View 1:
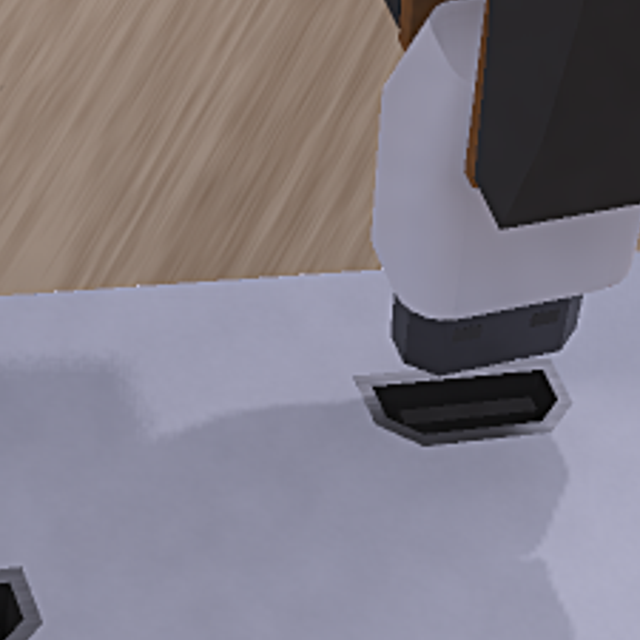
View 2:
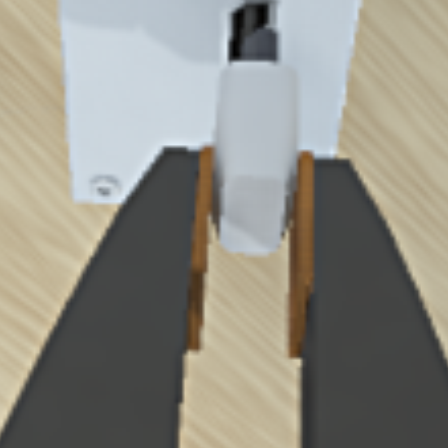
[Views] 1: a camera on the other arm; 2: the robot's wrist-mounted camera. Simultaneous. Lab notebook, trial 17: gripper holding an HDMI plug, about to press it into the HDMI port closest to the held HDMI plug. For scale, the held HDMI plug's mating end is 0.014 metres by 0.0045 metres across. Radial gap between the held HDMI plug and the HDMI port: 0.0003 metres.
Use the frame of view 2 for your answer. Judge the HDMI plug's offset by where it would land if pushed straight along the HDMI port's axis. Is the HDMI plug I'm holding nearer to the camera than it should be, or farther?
It's farther than it should be.
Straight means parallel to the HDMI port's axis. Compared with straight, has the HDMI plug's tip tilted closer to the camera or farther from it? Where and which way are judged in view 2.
Farther from the camera.
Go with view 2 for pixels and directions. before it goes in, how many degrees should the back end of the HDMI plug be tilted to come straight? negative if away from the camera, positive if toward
-8.7°
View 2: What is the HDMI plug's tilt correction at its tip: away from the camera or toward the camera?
The tip needs 8.7° toward the camera.
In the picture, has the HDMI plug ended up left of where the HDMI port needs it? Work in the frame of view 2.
No
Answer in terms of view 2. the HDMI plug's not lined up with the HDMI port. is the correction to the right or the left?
to the left
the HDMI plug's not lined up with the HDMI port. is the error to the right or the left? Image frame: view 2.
to the right
